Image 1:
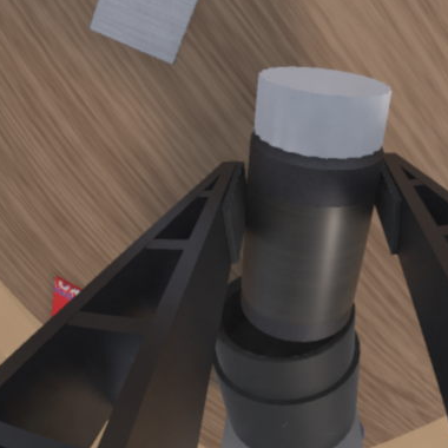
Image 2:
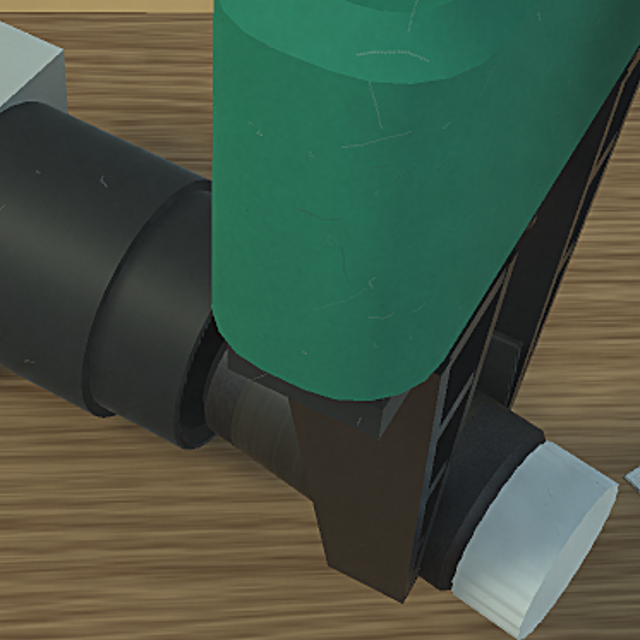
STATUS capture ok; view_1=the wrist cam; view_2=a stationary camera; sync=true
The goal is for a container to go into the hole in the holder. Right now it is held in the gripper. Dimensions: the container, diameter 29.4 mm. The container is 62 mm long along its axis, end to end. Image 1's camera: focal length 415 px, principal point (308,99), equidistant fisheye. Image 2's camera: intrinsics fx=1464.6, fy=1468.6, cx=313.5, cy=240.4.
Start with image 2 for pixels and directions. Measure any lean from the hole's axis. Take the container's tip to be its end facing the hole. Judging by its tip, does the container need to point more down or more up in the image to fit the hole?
down
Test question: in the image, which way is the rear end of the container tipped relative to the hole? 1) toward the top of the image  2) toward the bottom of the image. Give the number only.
2
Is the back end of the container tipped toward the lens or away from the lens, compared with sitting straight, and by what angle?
Toward the lens, 5°
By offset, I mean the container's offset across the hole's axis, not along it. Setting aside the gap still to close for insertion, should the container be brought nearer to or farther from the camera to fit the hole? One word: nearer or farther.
farther
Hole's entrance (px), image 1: (281,307)
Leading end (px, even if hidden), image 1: (295,307)
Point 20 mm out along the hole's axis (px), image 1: (276,252)
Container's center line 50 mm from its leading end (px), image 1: (318,134)
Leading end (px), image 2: (252,350)
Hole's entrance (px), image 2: (242,341)
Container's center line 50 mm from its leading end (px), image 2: (502,517)
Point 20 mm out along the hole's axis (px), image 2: (343,391)
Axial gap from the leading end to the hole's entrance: 4.5 mm
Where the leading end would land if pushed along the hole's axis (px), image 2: (230,339)
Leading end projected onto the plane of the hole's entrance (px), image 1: (296,319)
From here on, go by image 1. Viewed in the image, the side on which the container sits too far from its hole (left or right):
Right
